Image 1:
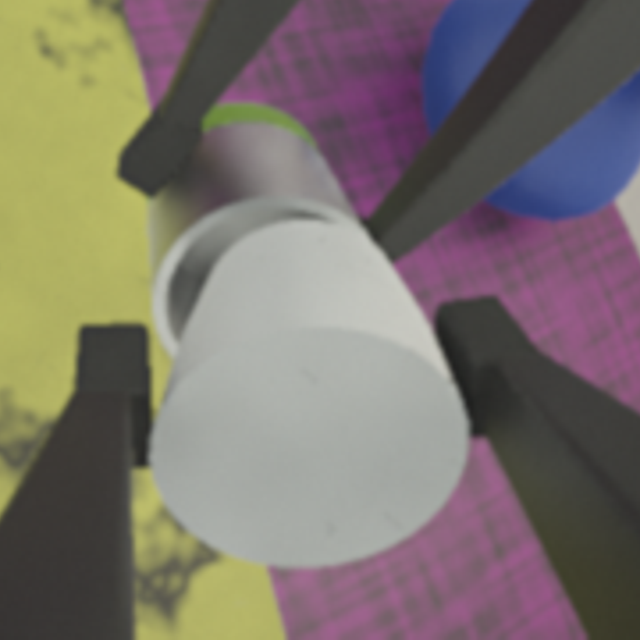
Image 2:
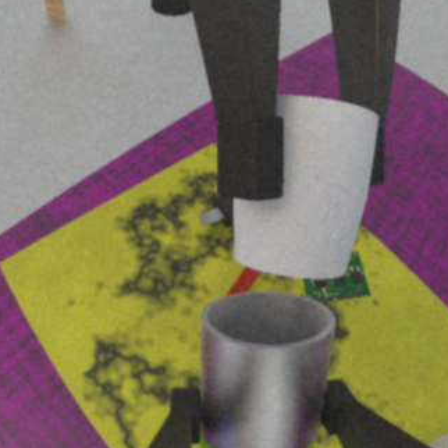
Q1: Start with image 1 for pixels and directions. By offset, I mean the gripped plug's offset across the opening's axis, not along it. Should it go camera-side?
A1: No.
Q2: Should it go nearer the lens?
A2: No
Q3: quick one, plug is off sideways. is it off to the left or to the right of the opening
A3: to the right
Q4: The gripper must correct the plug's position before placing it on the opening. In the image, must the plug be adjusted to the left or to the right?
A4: To the left
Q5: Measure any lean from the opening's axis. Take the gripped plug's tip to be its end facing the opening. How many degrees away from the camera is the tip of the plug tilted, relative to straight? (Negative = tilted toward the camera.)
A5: 2.8°
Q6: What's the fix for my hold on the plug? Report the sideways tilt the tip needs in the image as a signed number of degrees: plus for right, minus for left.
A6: -7.3°
